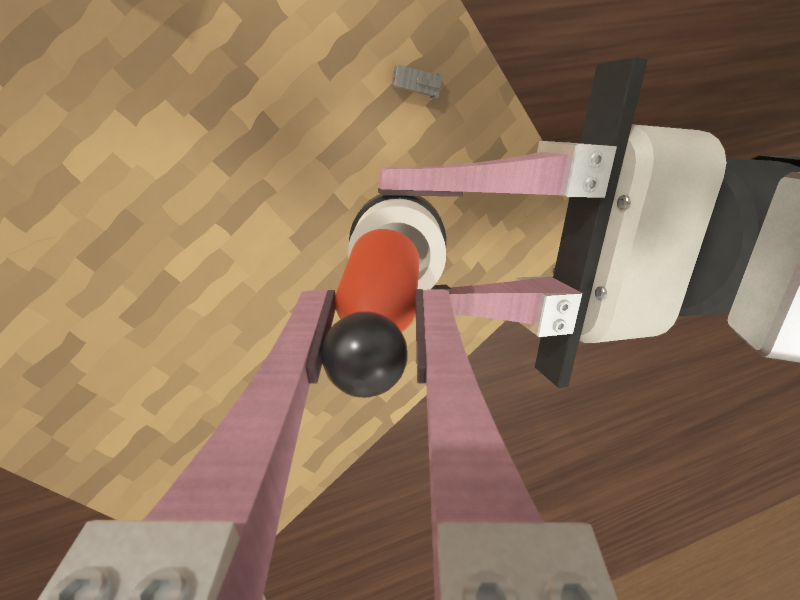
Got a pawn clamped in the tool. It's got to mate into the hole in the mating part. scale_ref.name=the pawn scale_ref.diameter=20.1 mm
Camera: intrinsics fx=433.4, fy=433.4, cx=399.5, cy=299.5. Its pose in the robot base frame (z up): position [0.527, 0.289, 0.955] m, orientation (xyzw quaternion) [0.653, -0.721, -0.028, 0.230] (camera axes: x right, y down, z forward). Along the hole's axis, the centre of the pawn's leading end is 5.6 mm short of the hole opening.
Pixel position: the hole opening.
(396, 256)
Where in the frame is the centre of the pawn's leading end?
(385, 260)
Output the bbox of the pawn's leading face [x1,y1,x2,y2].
[352, 229, 417, 287]
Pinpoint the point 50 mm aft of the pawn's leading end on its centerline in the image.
(359, 380)
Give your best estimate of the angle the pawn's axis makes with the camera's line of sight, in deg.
29°
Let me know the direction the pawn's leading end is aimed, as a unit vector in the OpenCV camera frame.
[0.07, -0.55, 0.83]
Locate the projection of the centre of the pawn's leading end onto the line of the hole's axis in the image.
(396, 261)
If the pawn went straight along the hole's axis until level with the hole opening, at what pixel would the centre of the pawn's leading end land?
(385, 254)
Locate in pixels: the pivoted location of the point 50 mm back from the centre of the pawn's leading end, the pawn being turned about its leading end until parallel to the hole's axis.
(373, 336)
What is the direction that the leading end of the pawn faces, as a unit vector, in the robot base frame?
[0.20, -0.37, -0.91]
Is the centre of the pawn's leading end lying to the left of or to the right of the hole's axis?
left
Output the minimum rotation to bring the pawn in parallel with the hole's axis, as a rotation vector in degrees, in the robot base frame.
[4, 11, -4]
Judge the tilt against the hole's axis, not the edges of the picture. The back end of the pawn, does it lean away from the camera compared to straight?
Yes
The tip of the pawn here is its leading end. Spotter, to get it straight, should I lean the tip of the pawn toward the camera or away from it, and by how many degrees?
Away from the camera, 12°
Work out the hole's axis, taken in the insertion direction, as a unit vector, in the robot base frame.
[0.00, -0.31, -0.95]
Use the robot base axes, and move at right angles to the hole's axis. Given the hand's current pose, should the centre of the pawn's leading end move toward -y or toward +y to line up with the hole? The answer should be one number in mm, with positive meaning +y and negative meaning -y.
-3.1
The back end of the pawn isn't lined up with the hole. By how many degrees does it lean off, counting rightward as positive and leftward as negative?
-2°
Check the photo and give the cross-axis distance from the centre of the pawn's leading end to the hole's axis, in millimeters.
3.3 mm
